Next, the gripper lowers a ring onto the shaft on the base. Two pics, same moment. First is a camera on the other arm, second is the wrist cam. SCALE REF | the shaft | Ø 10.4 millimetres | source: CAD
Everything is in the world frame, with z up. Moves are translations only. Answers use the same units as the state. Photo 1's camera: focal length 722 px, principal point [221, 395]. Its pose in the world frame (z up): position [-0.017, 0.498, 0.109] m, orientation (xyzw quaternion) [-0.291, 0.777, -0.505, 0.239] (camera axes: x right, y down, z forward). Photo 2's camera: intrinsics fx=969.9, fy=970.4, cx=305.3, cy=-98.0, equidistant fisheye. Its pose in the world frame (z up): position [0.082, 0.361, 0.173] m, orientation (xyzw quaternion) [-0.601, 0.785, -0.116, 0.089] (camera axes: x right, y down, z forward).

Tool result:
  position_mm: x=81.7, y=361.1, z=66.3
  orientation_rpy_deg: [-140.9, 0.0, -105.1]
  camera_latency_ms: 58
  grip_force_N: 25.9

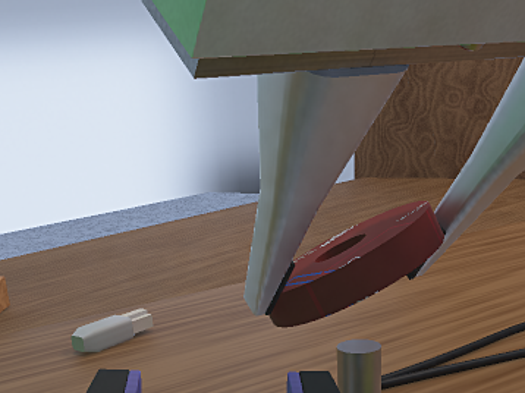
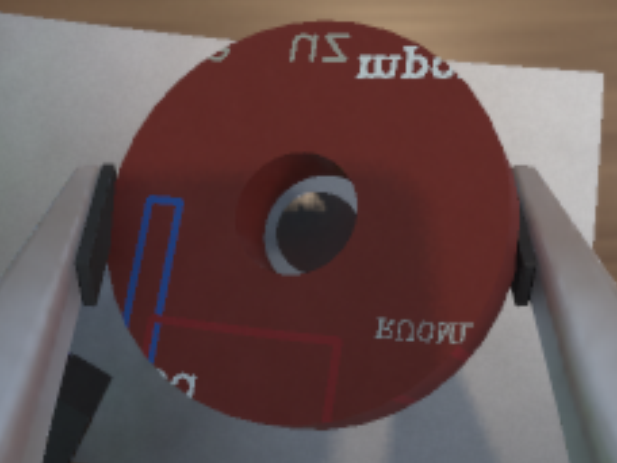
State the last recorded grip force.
25.9 N

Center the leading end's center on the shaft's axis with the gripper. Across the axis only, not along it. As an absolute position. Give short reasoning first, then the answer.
Now at x=81.7, y=361.1, z=66.3
Move by x=-0.9, y=0.2, z=0.0
x: 81.7 - 0.9 = 80.8
y: 361.1 + 0.2 = 361.3
z: 66.3 + 0.0 = 66.3
So: x=80.8, y=361.3, z=66.3
